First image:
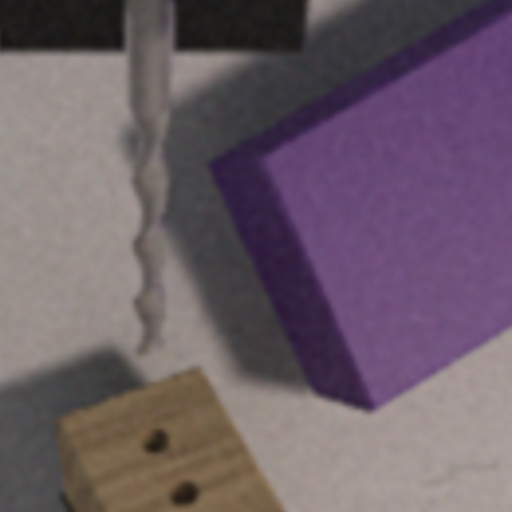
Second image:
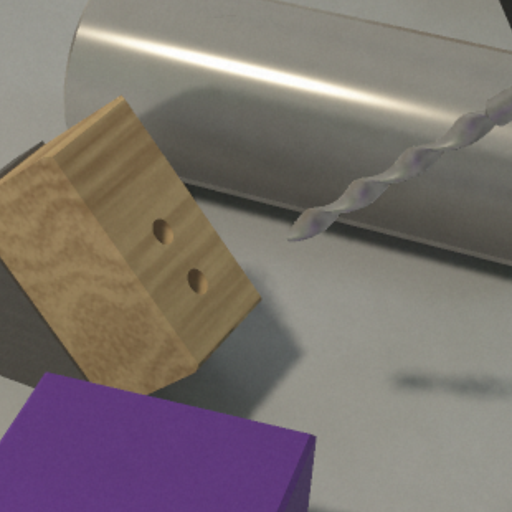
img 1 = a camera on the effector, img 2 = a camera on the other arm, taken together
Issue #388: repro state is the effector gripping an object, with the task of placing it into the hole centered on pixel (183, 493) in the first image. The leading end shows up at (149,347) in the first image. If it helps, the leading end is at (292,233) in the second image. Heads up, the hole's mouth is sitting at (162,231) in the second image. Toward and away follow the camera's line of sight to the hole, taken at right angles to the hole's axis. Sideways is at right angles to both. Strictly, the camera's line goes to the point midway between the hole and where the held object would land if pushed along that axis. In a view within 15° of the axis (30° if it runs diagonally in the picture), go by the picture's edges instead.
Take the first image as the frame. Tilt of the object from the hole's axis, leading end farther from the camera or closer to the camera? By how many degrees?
farther, 3°
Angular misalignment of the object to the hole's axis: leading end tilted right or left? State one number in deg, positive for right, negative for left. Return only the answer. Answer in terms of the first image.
-1
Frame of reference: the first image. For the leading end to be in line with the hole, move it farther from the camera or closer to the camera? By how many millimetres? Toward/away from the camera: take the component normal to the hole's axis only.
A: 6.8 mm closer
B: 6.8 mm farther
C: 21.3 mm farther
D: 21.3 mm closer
A
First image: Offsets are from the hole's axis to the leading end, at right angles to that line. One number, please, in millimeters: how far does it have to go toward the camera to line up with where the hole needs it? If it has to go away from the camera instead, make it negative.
+6.8 mm
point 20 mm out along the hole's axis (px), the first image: (182,374)
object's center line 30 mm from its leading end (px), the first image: (149,104)
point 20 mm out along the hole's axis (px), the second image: (283,165)
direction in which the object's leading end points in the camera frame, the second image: [-0.64, 0.35, 0.69]
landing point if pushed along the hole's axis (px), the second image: (198,281)
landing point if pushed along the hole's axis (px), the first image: (153,440)
